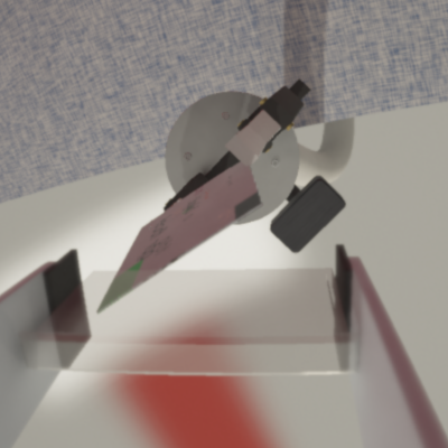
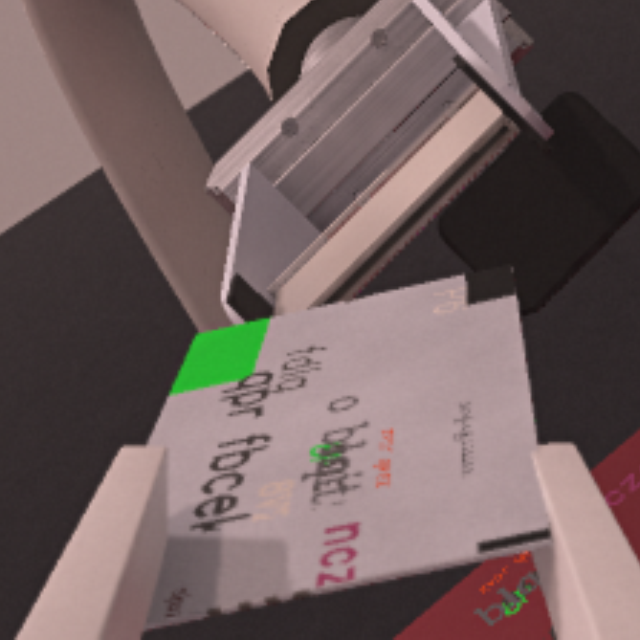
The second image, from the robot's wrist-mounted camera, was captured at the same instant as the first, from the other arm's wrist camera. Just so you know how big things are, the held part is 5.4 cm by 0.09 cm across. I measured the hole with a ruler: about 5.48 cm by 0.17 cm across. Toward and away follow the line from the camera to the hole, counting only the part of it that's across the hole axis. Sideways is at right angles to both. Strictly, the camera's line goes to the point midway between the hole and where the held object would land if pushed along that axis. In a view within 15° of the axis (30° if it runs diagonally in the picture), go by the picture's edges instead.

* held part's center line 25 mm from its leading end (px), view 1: x=182, y=233
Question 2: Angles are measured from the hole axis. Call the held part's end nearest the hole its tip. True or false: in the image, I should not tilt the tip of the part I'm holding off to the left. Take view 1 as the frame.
False
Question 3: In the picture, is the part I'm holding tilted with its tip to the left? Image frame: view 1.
No
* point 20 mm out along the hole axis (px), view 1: x=219, y=251
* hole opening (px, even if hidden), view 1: x=209, y=277
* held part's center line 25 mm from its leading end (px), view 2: x=342, y=362
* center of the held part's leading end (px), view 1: x=174, y=261
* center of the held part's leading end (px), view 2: x=353, y=301
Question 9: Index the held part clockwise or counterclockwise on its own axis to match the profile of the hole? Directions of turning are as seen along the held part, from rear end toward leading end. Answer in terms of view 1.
counterclockwise
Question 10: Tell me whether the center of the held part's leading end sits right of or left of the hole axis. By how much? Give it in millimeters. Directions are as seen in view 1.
9.4 mm left
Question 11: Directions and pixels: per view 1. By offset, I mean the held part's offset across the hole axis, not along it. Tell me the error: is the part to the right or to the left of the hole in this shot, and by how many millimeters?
To the left, 9.4 millimeters
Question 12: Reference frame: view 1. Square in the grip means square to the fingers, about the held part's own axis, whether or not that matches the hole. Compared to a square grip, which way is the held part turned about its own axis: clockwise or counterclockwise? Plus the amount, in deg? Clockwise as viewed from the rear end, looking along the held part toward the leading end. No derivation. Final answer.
14 degrees counterclockwise
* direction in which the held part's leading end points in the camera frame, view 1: [0.13, 0.32, -0.94]
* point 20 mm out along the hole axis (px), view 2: x=400, y=267
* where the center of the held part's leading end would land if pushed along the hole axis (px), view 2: x=352, y=282
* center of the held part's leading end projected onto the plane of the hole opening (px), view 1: x=165, y=277
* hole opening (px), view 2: x=395, y=238
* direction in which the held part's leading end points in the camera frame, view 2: [0.05, -0.12, 0.99]
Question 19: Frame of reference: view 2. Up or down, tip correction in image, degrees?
Down 5°
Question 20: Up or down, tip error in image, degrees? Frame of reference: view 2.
Up 5°
